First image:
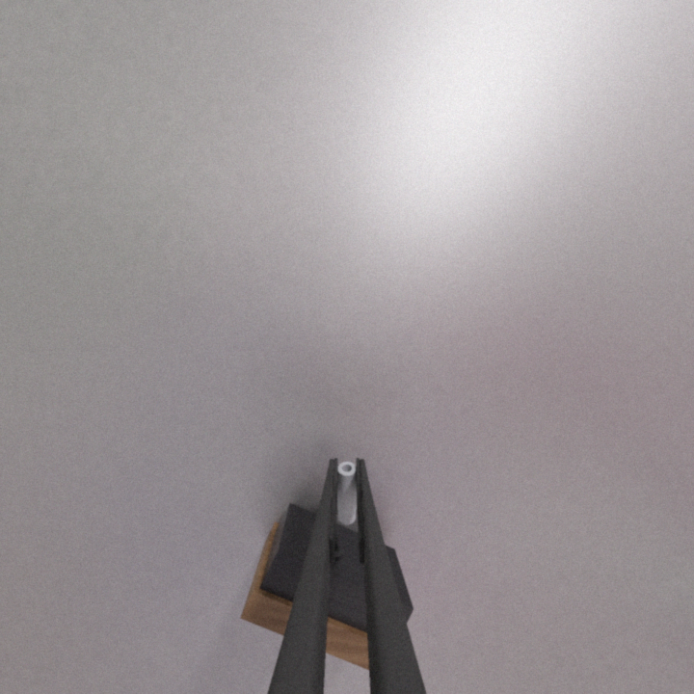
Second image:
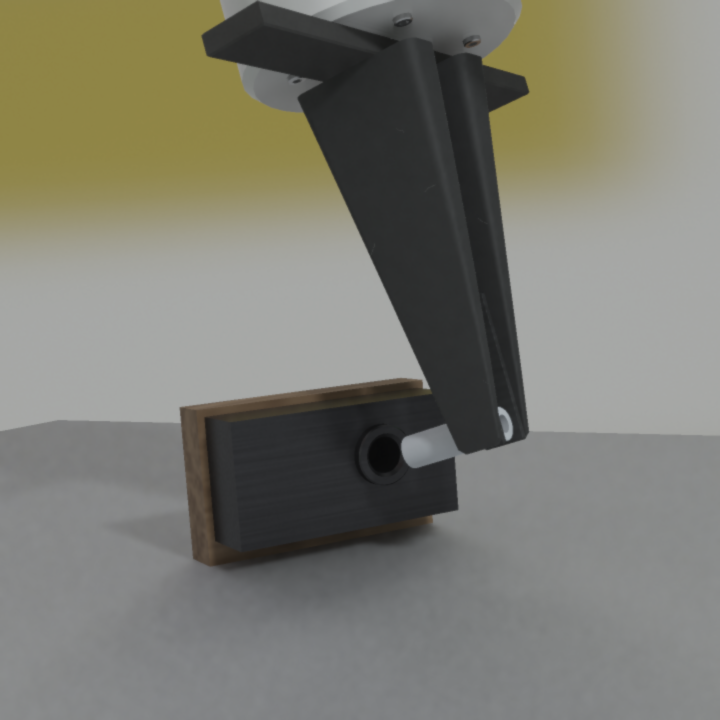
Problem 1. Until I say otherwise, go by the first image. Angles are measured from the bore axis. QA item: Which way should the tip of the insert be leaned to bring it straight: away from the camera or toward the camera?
The tip should be leaned 25° toward the camera.

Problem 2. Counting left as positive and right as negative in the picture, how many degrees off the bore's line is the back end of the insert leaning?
19°

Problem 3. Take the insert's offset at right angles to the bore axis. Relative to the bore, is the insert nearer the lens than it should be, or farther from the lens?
Nearer

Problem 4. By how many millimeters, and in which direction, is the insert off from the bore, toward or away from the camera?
2 mm toward the camera

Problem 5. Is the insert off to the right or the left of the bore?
It's off to the right.

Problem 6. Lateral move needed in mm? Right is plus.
-2 mm
